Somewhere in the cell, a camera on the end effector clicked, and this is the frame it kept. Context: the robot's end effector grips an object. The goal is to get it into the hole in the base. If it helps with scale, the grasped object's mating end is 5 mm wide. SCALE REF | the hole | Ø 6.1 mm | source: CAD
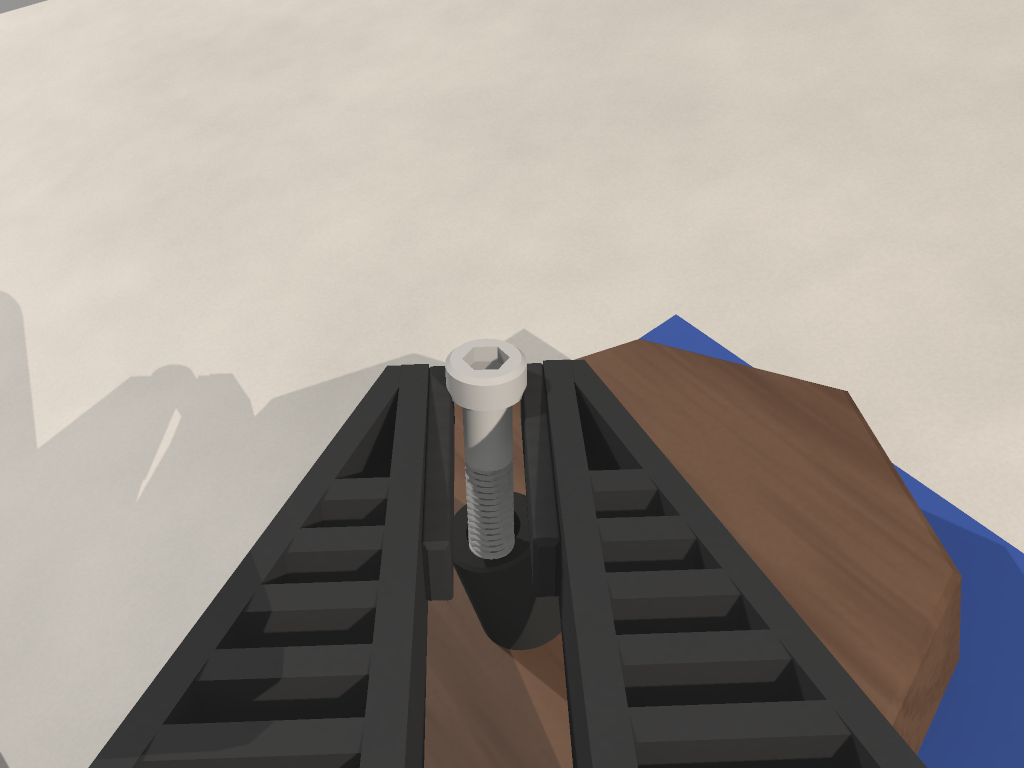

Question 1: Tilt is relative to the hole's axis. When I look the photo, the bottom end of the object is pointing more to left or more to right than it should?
left
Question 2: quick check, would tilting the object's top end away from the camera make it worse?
yes
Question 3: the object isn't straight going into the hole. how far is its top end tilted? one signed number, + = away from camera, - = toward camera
+4°
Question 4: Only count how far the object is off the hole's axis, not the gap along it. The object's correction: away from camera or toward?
Away from the camera.
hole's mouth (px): [493, 528]
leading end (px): [491, 544]
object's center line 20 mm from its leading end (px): [486, 390]
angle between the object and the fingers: 90 degrees
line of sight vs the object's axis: 47 degrees
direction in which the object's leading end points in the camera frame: [0.01, 0.82, 0.57]
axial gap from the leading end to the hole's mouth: 1 mm
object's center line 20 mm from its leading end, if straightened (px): [436, 415]
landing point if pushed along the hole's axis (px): [493, 548]
